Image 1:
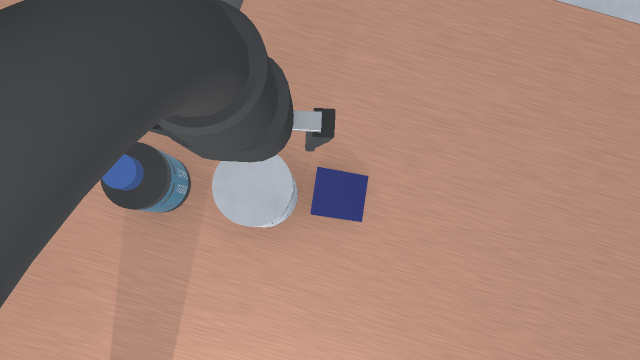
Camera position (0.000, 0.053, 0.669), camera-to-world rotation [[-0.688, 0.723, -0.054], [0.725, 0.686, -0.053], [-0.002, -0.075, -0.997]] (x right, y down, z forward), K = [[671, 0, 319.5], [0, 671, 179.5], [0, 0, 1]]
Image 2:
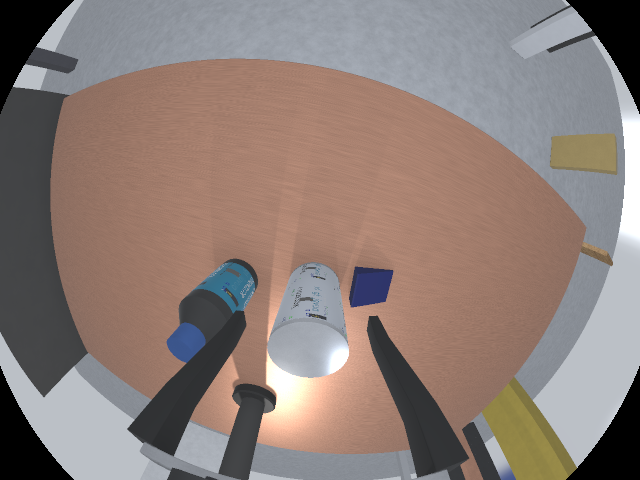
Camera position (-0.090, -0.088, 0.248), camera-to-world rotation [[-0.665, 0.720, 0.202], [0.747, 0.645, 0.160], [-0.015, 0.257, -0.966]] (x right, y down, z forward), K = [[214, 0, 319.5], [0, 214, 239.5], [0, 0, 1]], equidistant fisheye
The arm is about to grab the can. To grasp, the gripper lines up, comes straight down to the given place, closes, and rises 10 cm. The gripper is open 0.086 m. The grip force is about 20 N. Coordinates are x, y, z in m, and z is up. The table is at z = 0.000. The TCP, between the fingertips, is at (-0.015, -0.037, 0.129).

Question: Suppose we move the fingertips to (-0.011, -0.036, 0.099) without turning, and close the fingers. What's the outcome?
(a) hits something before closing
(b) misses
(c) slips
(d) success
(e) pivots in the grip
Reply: c

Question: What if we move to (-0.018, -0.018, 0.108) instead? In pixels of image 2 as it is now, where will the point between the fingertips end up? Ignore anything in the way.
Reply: (328, 317)

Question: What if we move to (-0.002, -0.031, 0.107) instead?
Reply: (303, 319)

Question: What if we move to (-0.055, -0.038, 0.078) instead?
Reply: (340, 256)

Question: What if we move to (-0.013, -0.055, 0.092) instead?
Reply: (291, 284)

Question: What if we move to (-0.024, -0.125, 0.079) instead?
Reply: (239, 216)

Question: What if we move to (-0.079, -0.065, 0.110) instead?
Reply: (338, 221)

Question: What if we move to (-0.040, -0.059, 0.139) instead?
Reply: (303, 288)

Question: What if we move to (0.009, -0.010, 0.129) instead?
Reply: (313, 358)
